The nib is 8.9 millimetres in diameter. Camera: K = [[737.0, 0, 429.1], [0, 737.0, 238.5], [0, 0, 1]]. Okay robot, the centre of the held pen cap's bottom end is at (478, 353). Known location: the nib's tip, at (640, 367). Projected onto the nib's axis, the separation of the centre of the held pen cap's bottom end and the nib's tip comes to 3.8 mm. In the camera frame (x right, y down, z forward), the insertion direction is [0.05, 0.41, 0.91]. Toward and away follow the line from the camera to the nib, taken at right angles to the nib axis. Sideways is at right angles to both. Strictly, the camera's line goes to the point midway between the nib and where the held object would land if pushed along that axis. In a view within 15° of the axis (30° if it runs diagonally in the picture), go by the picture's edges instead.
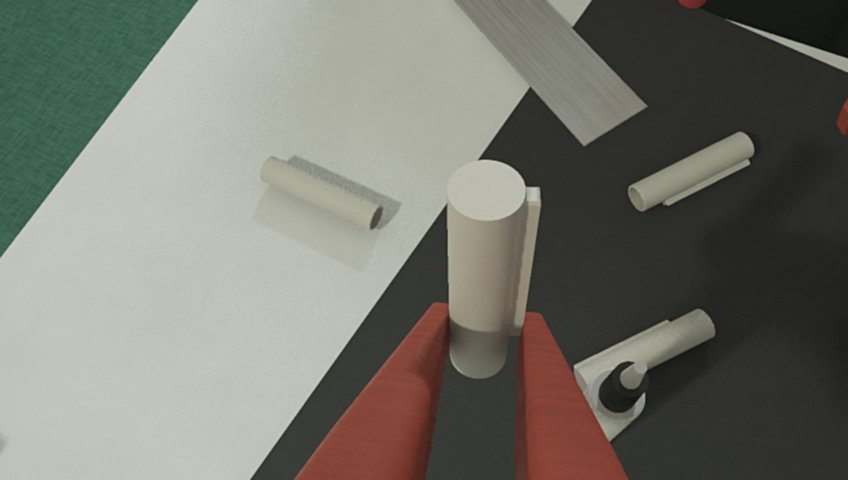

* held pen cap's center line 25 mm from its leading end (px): (481, 288)
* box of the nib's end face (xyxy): [633, 360, 647, 373]
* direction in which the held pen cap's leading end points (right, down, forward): [0.03, 0.59, 0.81]
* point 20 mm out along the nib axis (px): (664, 339)
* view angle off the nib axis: 19°
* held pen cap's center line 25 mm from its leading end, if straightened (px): (480, 314)
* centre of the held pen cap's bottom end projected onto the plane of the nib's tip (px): (477, 358)
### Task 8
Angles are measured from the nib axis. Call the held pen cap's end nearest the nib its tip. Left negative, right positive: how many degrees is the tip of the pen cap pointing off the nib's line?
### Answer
5°
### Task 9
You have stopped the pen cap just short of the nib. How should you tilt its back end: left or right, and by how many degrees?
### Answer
Right, 5°
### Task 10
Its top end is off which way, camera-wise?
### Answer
Away from the camera.
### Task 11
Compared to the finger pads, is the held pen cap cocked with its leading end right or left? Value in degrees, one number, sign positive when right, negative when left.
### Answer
1
